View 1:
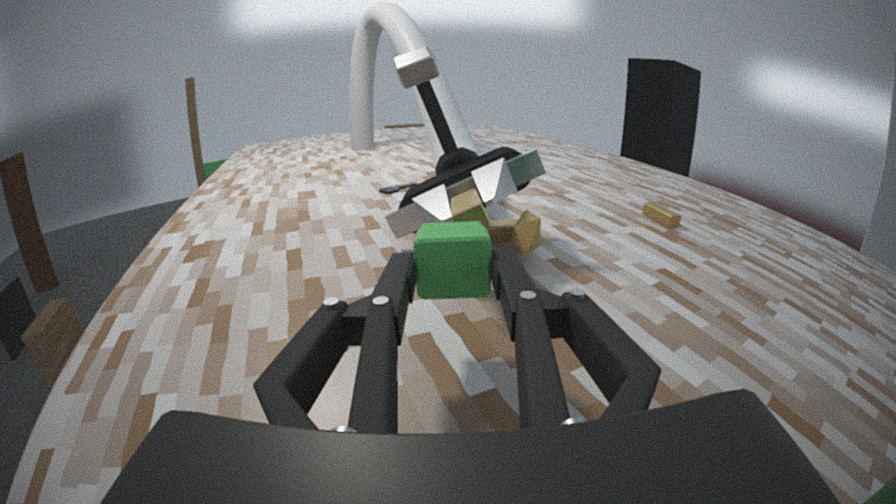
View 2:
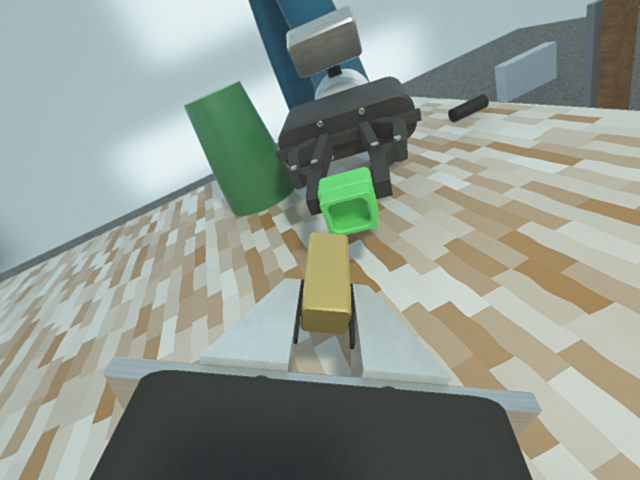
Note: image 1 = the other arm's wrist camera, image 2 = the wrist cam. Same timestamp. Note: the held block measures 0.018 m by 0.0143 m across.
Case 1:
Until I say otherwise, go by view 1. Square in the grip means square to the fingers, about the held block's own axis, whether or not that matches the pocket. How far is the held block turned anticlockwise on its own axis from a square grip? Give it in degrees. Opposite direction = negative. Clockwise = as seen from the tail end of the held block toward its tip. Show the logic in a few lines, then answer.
Across its tip, its midline runs from (456, 227) to (485, 215)
Square in the fingers, that would run from (456, 227) to (485, 215)
So it's rolled about 0°
=> 0

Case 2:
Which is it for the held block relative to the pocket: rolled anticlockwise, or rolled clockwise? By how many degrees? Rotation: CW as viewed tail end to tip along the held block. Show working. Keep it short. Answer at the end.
Across its tip, its midline runs from (456, 227) to (485, 215)
Matched to the pocket, that would run from (455, 222) to (487, 220)
So it's rolled about 23° clockwise
=> 23° clockwise

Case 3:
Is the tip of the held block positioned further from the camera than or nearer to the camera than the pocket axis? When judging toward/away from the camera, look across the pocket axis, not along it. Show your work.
View 1: tip at (471, 221), pocket at (452, 246)
View 2: tip at (327, 244), pocket at (349, 216)
Let g be the gap along the axis, d the offset away from view 1's camera, and s the offset to the right in view 1
s ≈ 10.6 mm
In view 1 it looks 12.6 mm out along the axis: 0.35 g - 0.93 d + 0.09 s = 12.6
In view 2 it looks 12.8 mm out along the axis: 0.55 g + 0.83 d + 0.1 s = 12.8
Solving: g = 25.7 mm, d = -2.9 mm
=> nearer
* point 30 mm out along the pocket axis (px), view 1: (451, 227)
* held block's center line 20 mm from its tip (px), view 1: (469, 212)
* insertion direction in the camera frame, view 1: [0.00, 0.36, -0.93]
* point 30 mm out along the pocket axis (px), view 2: (351, 251)
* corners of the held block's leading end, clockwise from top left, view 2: (310, 232), (346, 235), (343, 256), (309, 253)
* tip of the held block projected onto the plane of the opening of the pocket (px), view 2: (328, 214)
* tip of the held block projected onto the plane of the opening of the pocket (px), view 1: (474, 237)
